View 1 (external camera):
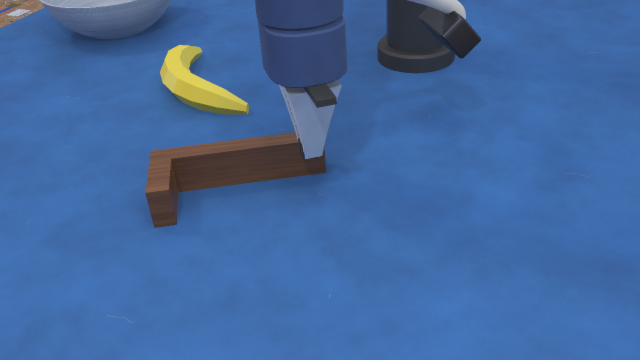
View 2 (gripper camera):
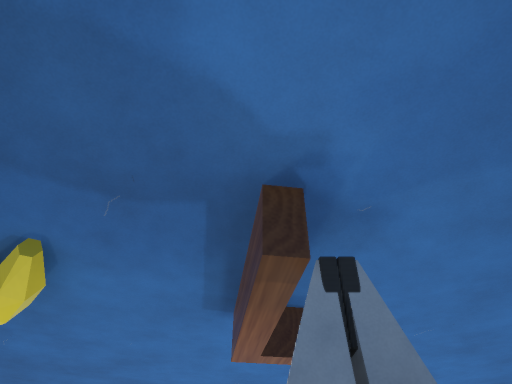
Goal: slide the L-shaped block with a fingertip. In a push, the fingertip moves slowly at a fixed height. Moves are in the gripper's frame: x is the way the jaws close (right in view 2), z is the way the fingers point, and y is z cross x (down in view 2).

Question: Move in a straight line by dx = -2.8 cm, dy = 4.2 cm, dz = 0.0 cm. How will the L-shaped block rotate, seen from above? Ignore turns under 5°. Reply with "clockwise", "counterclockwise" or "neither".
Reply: counterclockwise

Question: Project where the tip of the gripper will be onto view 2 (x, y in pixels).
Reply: (264, 306)

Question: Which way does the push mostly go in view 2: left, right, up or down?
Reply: left

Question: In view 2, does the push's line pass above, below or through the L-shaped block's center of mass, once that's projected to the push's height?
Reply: Above it
